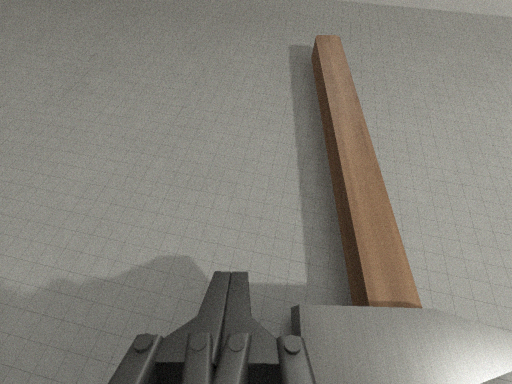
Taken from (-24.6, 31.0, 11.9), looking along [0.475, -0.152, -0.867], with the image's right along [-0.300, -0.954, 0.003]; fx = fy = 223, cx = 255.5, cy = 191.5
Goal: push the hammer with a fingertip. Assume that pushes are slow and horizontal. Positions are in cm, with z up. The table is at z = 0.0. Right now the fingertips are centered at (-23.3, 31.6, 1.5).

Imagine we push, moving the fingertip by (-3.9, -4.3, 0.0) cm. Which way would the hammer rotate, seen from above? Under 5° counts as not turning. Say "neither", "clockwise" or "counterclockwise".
counterclockwise

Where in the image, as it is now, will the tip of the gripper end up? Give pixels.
(370, 363)

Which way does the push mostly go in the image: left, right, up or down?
right

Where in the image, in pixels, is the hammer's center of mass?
(379, 298)

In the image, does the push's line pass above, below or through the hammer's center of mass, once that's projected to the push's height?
Below it

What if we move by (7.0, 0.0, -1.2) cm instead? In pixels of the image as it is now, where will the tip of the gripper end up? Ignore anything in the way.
(205, 177)

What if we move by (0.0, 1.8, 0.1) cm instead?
(189, 306)

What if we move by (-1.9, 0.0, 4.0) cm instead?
(236, 361)

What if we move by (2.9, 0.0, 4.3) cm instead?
(197, 184)
